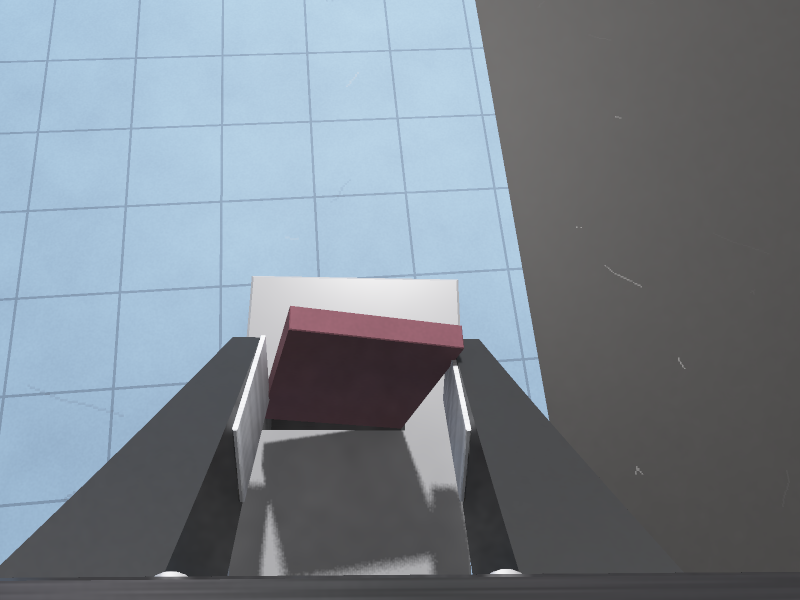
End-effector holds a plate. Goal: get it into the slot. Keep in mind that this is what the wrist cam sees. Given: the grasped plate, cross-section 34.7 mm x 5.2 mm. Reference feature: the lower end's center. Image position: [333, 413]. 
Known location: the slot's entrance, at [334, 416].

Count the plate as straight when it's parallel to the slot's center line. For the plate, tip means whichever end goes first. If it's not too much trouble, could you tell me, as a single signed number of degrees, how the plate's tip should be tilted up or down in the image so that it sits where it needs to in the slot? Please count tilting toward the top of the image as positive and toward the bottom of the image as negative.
+9.5°

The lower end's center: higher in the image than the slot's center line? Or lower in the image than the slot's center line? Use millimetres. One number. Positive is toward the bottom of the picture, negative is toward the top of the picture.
+1.1

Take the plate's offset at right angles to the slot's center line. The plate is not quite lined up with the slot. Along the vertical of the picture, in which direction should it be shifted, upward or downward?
Upward

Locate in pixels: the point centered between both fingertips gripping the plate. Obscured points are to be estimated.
[356, 367]

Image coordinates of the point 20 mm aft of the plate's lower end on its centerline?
[351, 379]

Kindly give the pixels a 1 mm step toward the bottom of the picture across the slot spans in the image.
3.8

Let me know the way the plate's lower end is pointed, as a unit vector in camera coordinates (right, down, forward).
[-0.28, 0.51, 0.81]

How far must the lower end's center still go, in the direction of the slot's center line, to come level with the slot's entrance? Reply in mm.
Unclear from nearly end-on: probably 4 to 23 mm. A look from the side would help.

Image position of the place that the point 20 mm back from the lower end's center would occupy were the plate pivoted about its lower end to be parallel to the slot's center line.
[330, 393]

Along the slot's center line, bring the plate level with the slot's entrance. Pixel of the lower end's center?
[334, 420]
